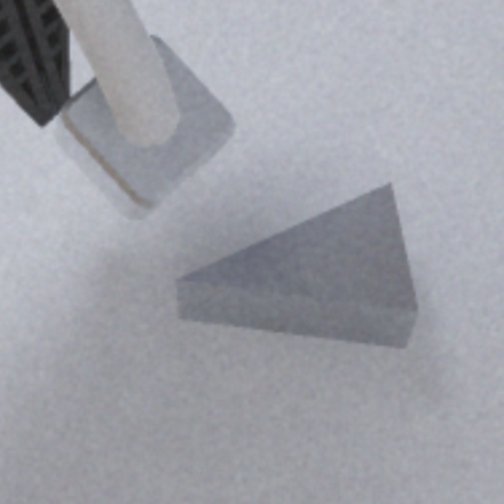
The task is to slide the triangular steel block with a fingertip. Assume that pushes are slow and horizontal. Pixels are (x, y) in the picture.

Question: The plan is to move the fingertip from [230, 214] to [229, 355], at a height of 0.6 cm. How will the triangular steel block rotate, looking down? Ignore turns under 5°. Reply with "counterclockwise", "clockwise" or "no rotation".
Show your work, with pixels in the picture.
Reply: In the picture, it goes mostly down.
The center of mass is at [325, 277]. Projected to the push's height, it's at [323, 291].
The push's line passes left of the center of mass.
Pushing down, left of the center of mass, turns it counterclockwise.
Answer: counterclockwise
